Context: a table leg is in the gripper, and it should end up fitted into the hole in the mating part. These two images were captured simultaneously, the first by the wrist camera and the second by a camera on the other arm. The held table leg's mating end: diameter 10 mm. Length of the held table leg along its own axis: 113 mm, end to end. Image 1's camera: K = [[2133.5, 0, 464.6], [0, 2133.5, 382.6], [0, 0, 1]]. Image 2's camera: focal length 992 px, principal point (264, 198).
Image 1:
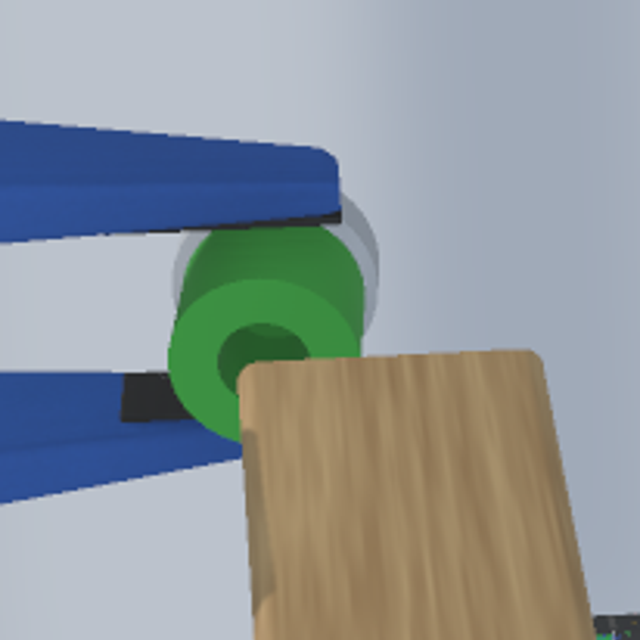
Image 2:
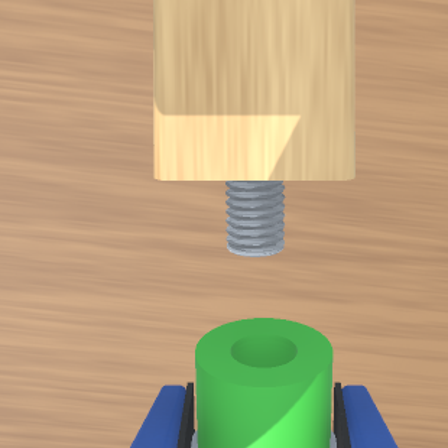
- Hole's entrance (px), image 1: (264, 364)
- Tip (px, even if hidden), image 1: (384, 405)
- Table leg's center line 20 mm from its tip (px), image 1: (397, 507)
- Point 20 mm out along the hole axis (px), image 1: (251, 459)
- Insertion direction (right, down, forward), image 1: [-0.01, -0.51, 0.86]
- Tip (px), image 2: (255, 247)
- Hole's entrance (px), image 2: (264, 350)
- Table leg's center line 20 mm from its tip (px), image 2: (255, 130)
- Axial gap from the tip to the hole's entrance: 11.6 mm
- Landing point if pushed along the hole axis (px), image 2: (255, 309)
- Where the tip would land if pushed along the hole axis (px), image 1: (386, 352)
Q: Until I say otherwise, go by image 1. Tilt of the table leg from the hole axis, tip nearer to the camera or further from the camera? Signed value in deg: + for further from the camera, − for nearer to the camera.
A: 1
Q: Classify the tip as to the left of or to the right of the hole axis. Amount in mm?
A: 13.6 mm right
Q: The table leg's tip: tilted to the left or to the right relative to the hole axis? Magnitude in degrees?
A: 5° left
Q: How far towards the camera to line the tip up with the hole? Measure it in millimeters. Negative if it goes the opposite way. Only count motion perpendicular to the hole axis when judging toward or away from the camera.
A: -3.0
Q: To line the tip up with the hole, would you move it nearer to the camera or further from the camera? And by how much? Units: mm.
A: 3.0 mm further
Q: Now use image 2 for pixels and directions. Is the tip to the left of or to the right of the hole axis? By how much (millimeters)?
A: 1.4 mm left
